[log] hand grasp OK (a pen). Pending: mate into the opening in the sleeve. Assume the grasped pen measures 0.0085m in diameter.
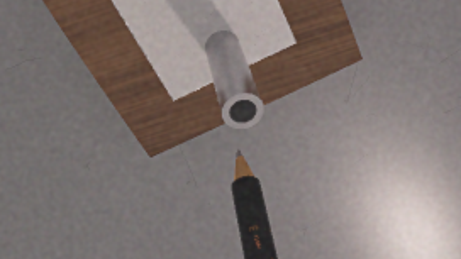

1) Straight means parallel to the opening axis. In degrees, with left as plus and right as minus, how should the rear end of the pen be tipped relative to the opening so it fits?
-3°
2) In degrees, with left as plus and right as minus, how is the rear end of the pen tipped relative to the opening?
+3°
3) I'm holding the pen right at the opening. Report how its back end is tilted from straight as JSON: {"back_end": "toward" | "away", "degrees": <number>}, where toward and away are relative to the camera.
{"back_end": "away", "degrees": 7}
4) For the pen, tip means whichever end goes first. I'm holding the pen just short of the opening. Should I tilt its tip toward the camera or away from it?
Away from the camera.
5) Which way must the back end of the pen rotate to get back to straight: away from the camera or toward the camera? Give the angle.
Toward the camera, 7°
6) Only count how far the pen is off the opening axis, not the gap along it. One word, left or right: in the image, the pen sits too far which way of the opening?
left
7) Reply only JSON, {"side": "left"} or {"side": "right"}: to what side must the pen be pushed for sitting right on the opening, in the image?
{"side": "right"}
